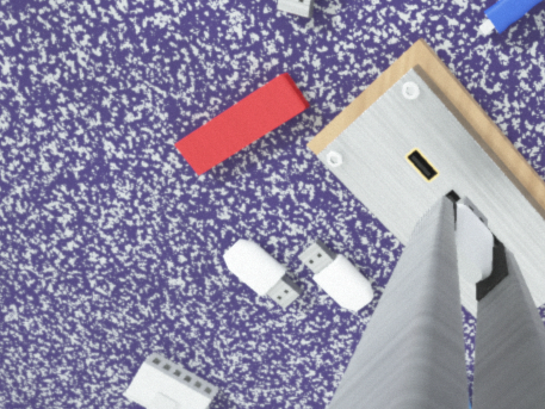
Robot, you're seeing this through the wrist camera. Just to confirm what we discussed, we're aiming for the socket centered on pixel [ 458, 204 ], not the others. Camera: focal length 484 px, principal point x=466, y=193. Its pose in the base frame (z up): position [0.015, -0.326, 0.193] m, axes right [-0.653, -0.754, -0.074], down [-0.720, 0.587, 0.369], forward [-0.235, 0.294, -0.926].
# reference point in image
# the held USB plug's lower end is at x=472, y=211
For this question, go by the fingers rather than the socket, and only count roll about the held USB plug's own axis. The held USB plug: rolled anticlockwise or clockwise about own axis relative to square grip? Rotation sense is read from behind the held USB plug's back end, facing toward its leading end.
clockwise
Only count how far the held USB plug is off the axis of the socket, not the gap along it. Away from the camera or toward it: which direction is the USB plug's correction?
Away from the camera.
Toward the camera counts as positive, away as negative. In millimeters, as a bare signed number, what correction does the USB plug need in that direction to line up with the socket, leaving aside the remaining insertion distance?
-7.6
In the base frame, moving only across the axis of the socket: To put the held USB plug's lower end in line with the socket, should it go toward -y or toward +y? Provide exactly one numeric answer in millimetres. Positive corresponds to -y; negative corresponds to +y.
-9.3
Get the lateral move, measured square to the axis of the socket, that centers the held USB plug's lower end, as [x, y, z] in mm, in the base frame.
[-0.5, 9.3, 0.0]
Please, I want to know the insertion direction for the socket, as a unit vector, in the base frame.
[0.00, 0.00, -1.00]
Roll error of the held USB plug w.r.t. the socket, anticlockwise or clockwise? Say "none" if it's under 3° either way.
none
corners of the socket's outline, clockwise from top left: x=442, y=196, x=452, y=188, x=473, y=212, x=464, y=219
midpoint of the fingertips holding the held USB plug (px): x=466, y=236
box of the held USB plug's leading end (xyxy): [455, 194, 488, 227]
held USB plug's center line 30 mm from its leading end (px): x=466, y=253
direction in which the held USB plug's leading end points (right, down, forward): [0.07, -0.37, 0.93]
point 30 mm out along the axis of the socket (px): x=450, y=239
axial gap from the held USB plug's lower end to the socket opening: 20.7 mm
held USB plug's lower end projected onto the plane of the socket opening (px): x=475, y=189
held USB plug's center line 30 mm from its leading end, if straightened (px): x=465, y=253
